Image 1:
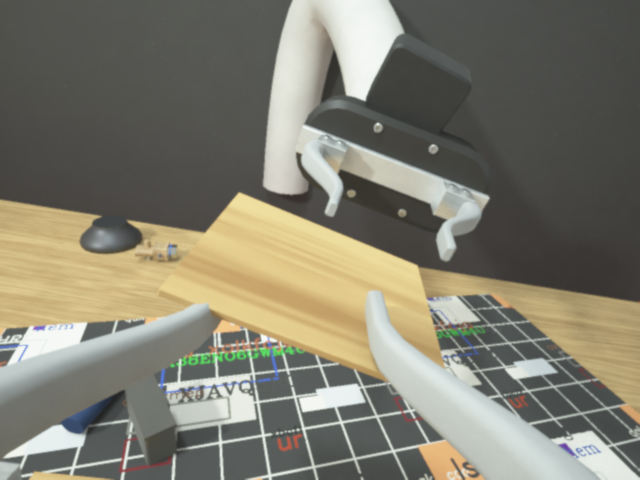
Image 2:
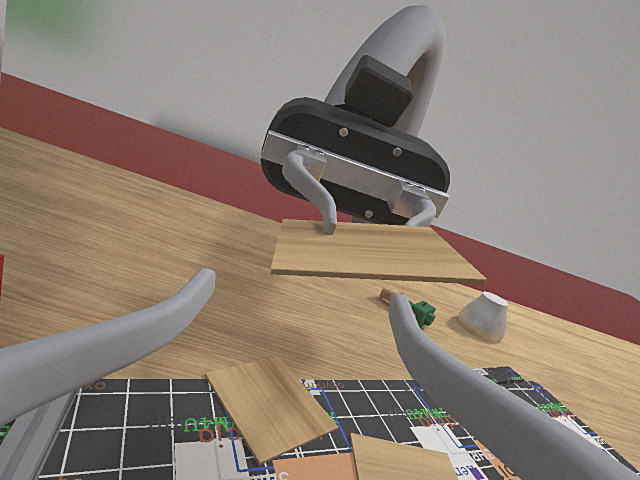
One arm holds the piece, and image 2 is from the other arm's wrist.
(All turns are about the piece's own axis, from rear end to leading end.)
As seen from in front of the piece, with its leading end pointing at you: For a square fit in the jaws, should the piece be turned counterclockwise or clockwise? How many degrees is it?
clockwise, 16°

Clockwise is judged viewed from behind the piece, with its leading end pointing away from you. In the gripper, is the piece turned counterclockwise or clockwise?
clockwise

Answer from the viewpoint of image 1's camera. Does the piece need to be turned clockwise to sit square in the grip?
no

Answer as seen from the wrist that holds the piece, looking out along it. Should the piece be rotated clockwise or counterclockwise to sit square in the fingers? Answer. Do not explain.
counterclockwise
